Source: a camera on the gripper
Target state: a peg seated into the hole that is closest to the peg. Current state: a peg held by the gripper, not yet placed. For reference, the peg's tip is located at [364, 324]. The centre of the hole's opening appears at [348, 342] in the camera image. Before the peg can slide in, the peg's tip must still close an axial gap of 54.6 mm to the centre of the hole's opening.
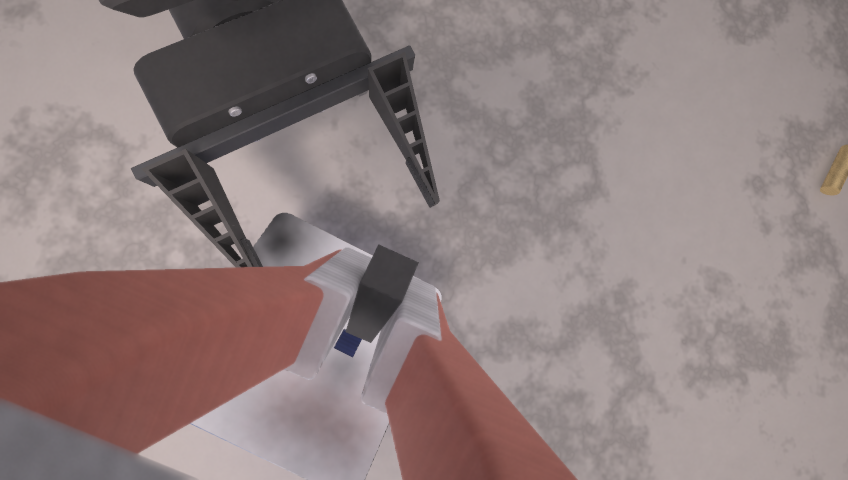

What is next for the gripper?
Roll the peg 3 degrees clockwise, as seen from its tail end. Move the peg 2.7 mm left and 1.0 mm up in the image. Then slide it straight in.
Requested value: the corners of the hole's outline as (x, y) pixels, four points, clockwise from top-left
[343, 328], [362, 337], [352, 357], [333, 347]
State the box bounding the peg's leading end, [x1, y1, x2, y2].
[345, 306, 381, 343]
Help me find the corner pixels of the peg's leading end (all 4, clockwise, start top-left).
[357, 306], [381, 317], [370, 343], [345, 332]
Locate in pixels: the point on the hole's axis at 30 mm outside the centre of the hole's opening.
[352, 332]
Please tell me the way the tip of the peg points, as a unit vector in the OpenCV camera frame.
[-0.23, 0.37, 0.90]
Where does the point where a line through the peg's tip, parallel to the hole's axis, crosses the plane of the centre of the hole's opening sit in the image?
[353, 345]
